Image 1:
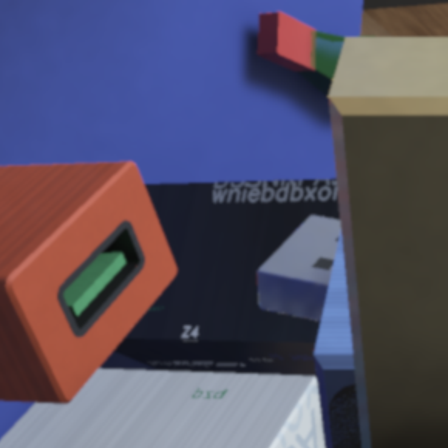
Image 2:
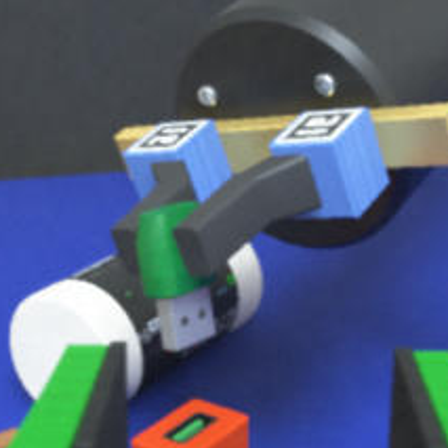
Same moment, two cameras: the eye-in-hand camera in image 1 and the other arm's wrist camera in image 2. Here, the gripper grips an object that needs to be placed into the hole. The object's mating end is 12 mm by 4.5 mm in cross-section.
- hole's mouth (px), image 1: (103, 276)
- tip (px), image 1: (285, 259)
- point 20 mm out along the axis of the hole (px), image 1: (267, 277)
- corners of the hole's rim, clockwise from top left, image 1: (126, 226), (140, 261), (79, 330), (61, 293)
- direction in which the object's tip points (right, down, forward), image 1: [-0.96, -0.15, 0.25]
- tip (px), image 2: (190, 341)
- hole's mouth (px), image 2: (190, 427)
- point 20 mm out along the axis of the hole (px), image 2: (187, 347)
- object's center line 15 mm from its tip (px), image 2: (179, 275)
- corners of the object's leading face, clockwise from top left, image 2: (163, 349), (201, 332), (216, 334), (177, 351)
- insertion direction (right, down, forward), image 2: [0.02, 0.94, 0.35]
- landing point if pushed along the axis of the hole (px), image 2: (193, 431)
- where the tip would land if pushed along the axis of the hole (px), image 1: (103, 260)
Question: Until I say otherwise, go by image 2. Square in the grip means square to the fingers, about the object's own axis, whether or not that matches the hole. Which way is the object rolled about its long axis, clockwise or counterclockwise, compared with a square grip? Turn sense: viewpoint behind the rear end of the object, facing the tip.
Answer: clockwise
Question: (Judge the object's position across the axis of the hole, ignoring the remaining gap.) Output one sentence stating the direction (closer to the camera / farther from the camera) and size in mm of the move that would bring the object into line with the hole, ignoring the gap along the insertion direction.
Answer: Move it 1.7 mm farther from the camera.
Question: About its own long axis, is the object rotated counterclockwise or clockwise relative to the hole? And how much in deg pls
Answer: clockwise, 5.9°
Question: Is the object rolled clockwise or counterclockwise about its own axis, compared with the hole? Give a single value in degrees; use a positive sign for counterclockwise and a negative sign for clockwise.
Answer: -5.9
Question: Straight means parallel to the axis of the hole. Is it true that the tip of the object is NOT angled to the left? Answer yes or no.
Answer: yes
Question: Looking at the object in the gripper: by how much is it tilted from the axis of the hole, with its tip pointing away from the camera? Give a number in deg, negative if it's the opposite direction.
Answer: -8.8
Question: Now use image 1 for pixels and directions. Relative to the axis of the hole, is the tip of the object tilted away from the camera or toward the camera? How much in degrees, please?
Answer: toward, 4.0°
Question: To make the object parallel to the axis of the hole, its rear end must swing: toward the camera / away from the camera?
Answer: toward
